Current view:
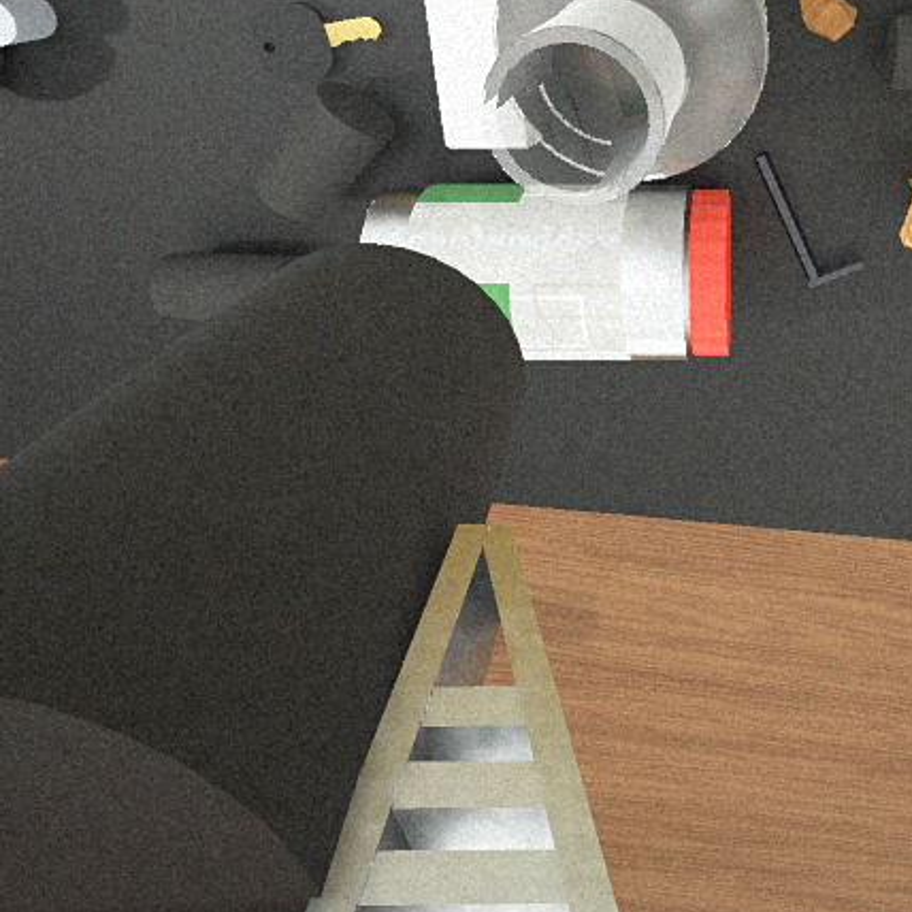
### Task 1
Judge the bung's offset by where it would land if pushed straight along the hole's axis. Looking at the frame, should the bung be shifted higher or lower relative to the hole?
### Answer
Higher
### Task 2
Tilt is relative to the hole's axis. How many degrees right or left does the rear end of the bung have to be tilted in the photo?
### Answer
2° left.
